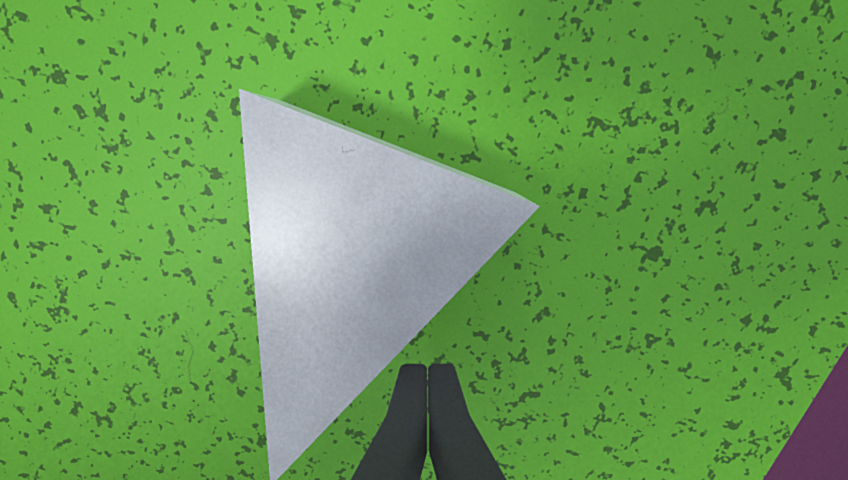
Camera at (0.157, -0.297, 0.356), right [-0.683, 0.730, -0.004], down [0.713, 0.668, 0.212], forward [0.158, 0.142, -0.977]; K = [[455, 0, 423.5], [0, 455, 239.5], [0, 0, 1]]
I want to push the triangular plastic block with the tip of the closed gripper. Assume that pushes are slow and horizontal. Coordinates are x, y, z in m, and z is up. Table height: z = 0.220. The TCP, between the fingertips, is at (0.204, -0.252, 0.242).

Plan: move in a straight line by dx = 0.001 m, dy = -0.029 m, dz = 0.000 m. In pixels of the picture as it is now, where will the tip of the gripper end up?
(344, 320)

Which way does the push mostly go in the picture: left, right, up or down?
left

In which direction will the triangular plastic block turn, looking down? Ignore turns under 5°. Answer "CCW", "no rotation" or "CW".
CW
